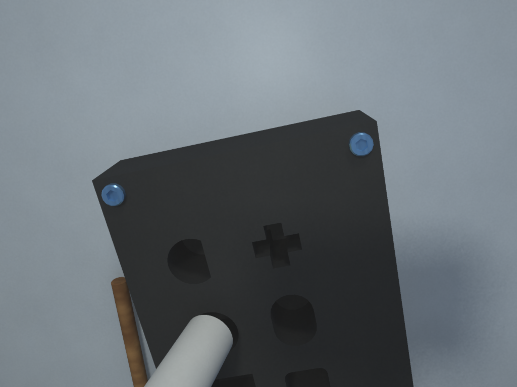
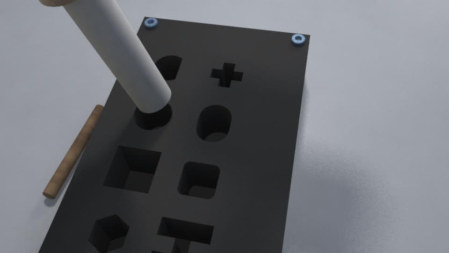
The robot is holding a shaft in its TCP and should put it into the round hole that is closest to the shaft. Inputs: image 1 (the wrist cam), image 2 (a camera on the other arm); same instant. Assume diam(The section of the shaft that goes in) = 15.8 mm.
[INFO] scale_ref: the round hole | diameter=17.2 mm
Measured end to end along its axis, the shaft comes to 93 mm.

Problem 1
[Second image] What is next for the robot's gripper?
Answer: Swing the shaft's back end 13 degrees to the right and 7 degrees toward the viewer, pivoting on its leading end. Move the shaft 2 mm to the left and 3 mm toward the viewer. Then guide it straight in.
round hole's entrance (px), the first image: (213, 334)
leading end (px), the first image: (209, 335)
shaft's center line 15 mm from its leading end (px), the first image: (189, 368)
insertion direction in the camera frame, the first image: [0.03, -0.30, 0.95]
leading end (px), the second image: (154, 98)
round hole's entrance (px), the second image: (152, 114)
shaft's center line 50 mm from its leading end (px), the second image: (91, 6)
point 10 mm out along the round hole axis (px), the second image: (148, 99)
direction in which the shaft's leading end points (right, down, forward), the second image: [0.30, 0.58, 0.76]
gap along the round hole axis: 6 mm
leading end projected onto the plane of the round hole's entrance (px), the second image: (156, 107)
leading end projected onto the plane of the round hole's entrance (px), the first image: (212, 324)
